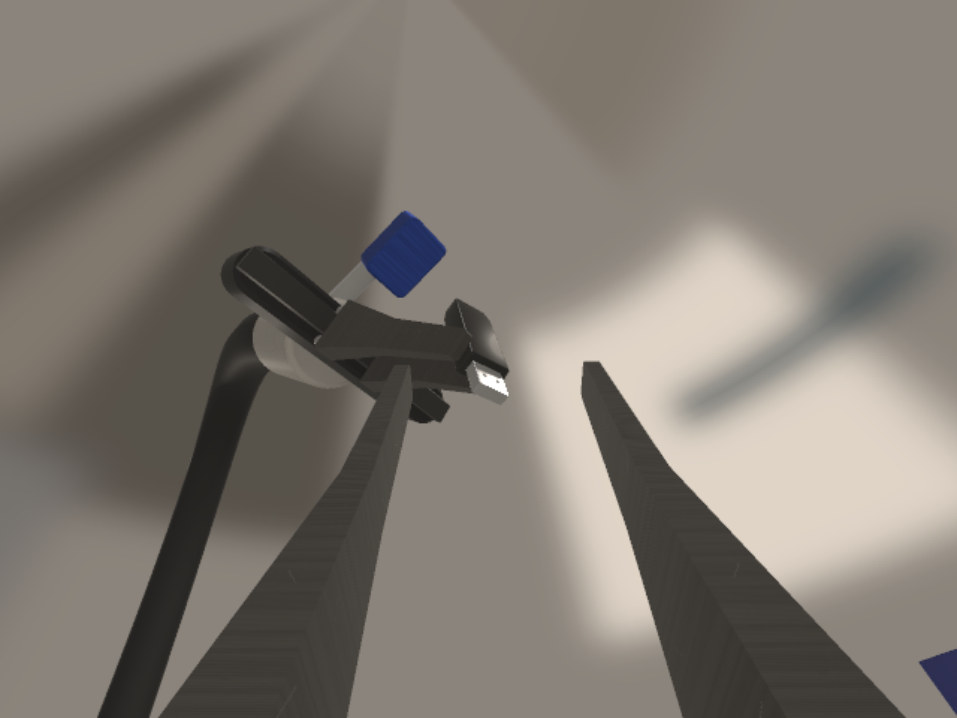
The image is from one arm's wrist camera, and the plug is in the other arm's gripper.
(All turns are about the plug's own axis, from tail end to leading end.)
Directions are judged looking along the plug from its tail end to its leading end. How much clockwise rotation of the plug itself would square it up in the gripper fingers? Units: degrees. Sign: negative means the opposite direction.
-16
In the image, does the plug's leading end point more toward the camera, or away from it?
toward
